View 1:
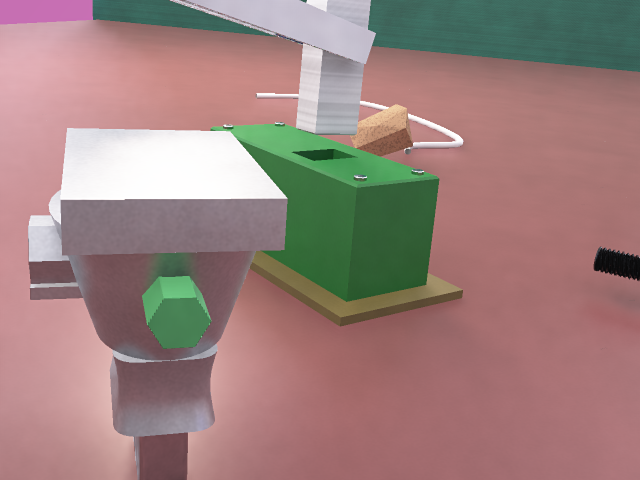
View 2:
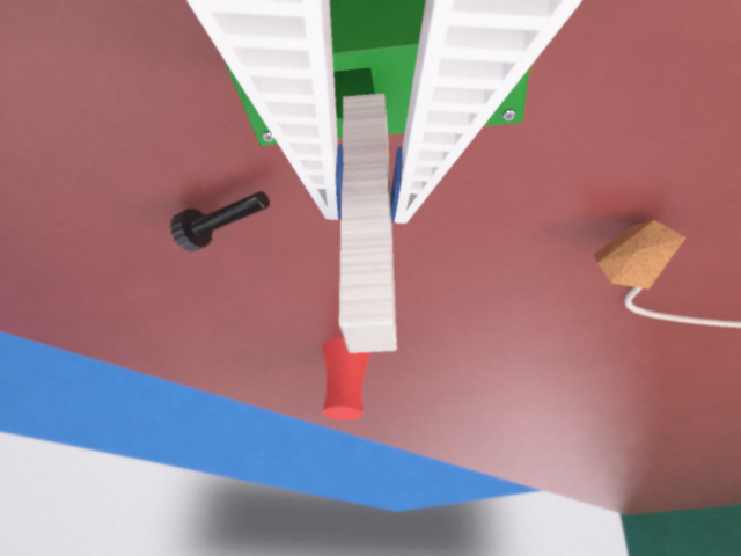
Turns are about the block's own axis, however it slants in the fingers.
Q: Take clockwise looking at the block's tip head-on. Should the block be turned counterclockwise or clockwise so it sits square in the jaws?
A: counterclockwise
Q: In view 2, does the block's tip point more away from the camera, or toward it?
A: away
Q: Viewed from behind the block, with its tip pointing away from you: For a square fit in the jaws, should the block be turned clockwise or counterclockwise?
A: clockwise
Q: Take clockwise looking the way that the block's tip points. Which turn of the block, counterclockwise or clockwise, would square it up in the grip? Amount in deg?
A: 7° clockwise
